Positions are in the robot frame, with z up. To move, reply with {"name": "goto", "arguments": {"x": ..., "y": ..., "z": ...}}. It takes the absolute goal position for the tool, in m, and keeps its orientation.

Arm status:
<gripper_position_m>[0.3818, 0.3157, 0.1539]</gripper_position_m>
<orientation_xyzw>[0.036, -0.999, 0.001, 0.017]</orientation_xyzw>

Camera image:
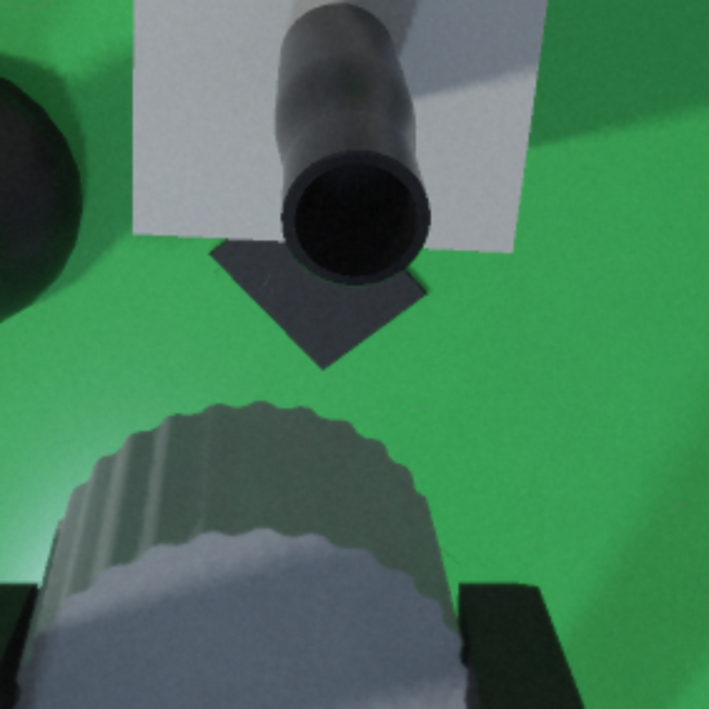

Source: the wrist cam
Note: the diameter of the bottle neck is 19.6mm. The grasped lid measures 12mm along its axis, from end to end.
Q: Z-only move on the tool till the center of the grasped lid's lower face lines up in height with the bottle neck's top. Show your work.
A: Now at [0.3818, 0.3157, 0.1539]
Move by [0.0000, 0.0000, -0.0626]
x: 0.3818 + 0.0000 = 0.3818
y: 0.3157 + 0.0000 = 0.3157
z: 0.1539 - 0.0626 = 0.0913
Answer: {"name": "goto", "arguments": {"x": 0.3818, "y": 0.3157, "z": 0.0913}}
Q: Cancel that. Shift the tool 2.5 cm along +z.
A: {"name": "goto", "arguments": {"x": 0.3818, "y": 0.3157, "z": 0.1789}}
